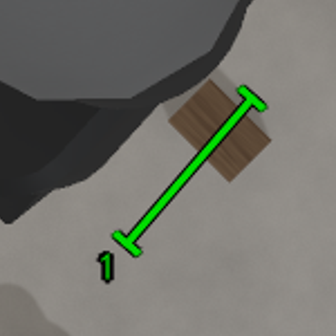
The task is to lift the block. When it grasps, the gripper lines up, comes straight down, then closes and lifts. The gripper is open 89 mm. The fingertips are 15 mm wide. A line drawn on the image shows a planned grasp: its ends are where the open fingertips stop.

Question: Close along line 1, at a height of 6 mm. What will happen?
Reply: It's held firmly, and lifts cleanly.
